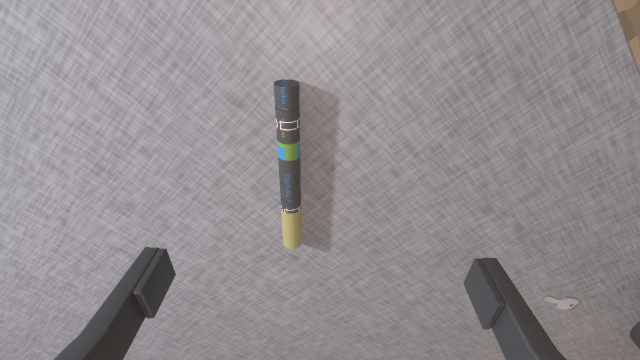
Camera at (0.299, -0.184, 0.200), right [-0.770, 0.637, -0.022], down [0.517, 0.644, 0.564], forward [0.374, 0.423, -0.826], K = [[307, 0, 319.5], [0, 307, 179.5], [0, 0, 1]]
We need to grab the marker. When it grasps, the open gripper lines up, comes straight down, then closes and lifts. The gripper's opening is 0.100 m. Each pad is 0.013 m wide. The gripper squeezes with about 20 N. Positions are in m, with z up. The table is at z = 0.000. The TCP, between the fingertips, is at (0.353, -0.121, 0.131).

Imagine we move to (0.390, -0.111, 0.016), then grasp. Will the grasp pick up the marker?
No

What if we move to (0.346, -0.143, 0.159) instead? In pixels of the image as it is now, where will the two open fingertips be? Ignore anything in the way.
(51, 296) and (502, 310)

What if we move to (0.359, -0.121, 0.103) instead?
(191, 216) and (430, 223)
